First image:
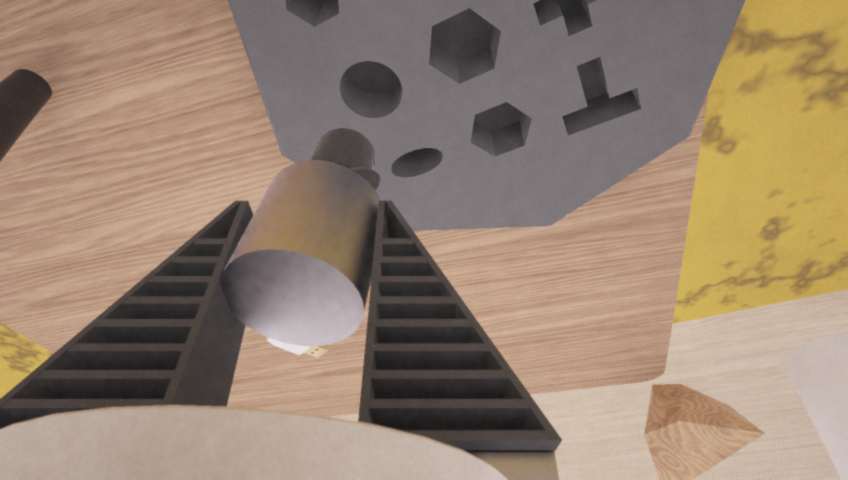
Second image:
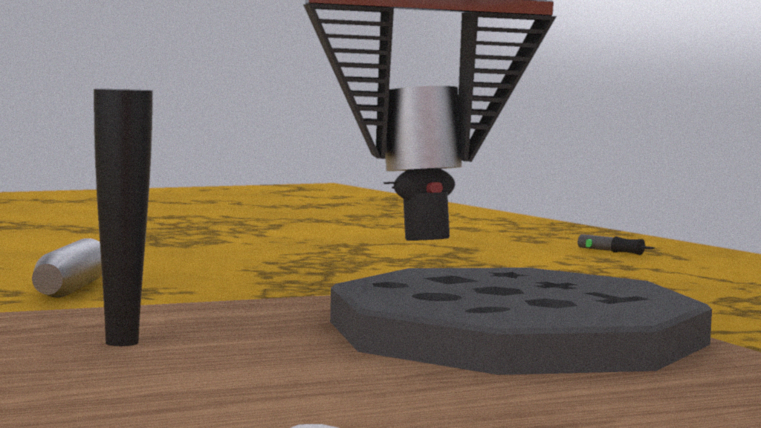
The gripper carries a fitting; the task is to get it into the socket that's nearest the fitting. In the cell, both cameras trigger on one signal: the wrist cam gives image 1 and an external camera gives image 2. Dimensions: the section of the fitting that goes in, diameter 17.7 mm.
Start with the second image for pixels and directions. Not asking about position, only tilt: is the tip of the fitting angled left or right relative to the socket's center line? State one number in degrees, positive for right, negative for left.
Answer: 5
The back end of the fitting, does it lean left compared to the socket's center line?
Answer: Yes
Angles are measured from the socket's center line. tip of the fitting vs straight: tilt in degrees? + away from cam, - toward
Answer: -5°
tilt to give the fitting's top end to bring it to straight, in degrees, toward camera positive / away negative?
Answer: +5°
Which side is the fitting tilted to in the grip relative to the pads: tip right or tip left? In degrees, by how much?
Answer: Right, 5 degrees
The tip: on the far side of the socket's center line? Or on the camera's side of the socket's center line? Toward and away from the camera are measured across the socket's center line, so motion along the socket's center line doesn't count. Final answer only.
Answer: Camera's side
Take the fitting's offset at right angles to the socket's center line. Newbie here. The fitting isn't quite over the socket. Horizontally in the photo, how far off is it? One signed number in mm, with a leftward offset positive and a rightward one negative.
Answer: +4 mm
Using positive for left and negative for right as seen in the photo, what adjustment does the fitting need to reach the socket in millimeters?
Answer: -4 mm
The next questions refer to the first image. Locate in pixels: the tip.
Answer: [346, 153]
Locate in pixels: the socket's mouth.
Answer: [371, 90]
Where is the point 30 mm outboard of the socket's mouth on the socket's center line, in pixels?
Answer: [362, 148]
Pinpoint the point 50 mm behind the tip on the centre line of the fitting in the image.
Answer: [303, 271]
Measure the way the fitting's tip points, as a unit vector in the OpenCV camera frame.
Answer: [0.08, -0.67, 0.74]
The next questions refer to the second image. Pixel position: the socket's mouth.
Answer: [436, 296]
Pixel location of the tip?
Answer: [427, 239]
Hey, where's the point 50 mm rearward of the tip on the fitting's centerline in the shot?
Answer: [420, 112]
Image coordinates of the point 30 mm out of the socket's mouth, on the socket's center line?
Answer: [439, 222]
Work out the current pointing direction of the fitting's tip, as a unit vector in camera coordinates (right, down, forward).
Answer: [0.05, 1.00, 0.01]
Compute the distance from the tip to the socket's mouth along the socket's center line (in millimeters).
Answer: 24 mm
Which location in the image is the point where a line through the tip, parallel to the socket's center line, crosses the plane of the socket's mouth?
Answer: [425, 299]
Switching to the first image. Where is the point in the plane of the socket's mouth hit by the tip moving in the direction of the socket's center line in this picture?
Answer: [355, 108]
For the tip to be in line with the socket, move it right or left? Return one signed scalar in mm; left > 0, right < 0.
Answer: -4
